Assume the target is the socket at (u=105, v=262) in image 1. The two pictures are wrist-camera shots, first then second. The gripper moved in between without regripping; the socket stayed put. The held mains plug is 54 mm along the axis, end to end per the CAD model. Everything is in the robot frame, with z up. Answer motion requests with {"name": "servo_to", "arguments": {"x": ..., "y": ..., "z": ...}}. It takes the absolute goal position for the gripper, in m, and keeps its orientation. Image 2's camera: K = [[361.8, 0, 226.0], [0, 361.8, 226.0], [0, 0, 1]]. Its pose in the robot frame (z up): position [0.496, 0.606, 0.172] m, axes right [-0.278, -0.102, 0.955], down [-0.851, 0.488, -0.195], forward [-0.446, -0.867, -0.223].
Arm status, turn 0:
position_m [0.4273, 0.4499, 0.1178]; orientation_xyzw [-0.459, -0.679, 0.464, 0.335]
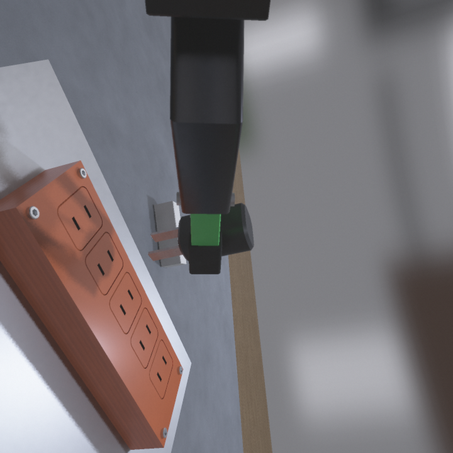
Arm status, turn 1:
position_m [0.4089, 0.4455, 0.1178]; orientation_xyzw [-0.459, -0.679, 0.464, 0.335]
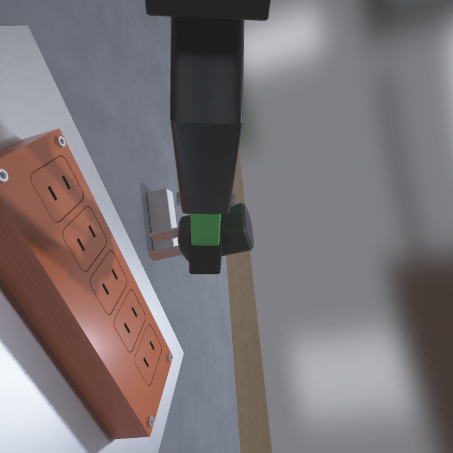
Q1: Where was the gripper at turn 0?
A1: [0.4273, 0.4499, 0.1178]
